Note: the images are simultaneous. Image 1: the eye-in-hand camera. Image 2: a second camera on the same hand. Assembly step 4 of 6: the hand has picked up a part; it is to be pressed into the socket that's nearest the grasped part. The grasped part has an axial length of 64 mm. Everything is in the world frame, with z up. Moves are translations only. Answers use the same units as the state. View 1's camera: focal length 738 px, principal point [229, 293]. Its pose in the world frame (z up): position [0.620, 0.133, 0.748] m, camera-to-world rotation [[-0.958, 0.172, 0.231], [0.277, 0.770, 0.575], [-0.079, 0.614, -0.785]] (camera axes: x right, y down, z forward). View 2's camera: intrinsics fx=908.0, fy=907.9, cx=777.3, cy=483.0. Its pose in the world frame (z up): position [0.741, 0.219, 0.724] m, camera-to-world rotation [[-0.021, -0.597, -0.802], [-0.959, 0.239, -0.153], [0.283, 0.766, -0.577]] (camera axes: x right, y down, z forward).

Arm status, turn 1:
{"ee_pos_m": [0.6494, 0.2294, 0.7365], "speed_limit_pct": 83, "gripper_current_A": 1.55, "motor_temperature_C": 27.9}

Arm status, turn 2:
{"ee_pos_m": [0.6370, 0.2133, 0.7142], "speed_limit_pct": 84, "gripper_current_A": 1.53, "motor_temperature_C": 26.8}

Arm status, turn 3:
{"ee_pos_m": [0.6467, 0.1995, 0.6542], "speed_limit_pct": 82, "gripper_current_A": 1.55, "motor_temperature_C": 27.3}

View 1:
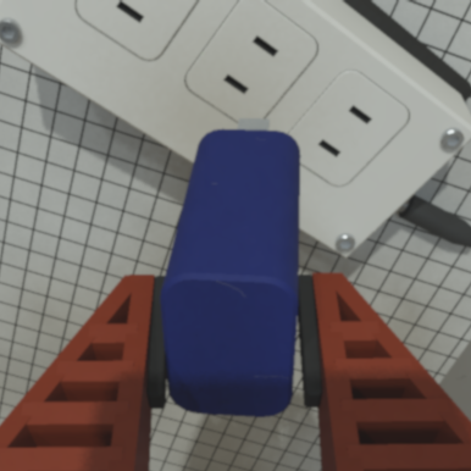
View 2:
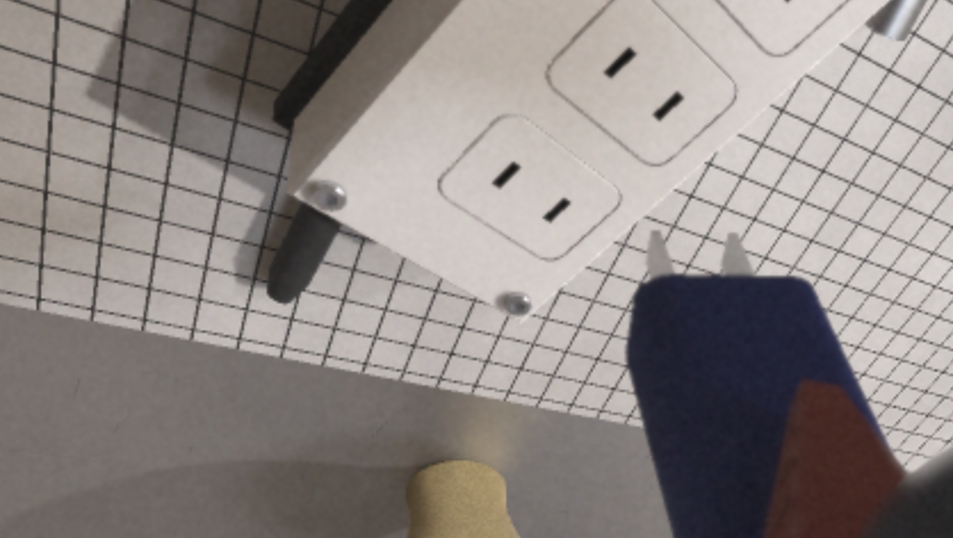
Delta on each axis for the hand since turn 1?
[-0.0027, -0.0299, -0.0823]
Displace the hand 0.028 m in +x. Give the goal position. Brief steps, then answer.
Now at [0.6467, 0.1995, 0.6542]
Move by [0.0280, 0.0000, 0.0000]
x: 0.6467 + 0.0280 = 0.6747
y: 0.1995 + 0.0000 = 0.1995
z: 0.6542 + 0.0000 = 0.6542
So: [0.6747, 0.1995, 0.6542]
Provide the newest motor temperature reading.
27.3 C
